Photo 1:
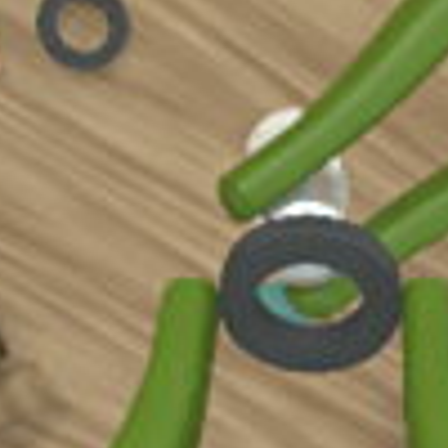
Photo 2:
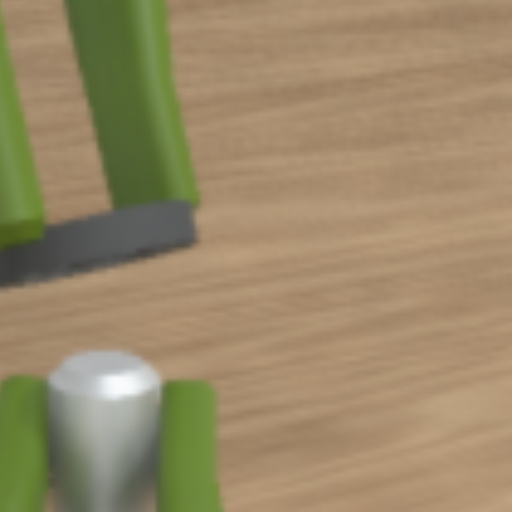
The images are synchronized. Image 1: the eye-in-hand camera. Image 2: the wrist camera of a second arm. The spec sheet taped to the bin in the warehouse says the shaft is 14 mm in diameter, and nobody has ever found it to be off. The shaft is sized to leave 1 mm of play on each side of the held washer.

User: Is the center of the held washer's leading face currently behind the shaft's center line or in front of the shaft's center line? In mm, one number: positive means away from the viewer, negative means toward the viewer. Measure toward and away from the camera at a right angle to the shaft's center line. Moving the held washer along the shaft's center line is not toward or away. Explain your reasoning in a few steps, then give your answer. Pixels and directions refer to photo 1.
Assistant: Photo 1: leading end at (311, 284), shaft at (308, 248)
Photo 2: leading end at (93, 267), shaft at (104, 363)
Let g be the gap along the axis, d the offset away from photo 1's camera, and s the offset to the right in photo 1
s ≈ -0.4 mm
In photo 1 it looks 5.4 mm out along the axis: 0.32 g + 0.95 d = 5.4
In photo 2 it looks 11.8 mm out along the axis: 0.95 g + 0.14 d - 0.28 s = 11.8
Solving: g = 12.1 mm, d = 1.6 mm
Answer: 1.6

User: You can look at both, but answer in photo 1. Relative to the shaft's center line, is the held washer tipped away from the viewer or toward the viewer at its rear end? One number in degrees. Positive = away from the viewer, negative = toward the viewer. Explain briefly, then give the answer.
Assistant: If it were straight, the held washer would be seen about 21° from end-on
It's seen about 40° from end-on
Its rear end leans 40 - 21 = 19° away from the viewer, so its leading end points toward the viewer
Answer: 19

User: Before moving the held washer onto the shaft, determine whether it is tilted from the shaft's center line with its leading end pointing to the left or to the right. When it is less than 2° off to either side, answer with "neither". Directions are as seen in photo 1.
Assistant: right
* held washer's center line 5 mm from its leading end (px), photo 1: (309, 307)
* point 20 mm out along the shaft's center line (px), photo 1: (315, 293)
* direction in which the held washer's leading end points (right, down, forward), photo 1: [0.02, -0.66, 0.75]
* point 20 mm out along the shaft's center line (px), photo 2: (103, 205)
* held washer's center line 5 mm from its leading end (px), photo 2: (84, 227)
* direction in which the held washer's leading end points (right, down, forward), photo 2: [0.22, 0.97, 0.05]
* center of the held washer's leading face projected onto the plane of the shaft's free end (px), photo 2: (94, 360)
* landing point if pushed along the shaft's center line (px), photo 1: (306, 258)
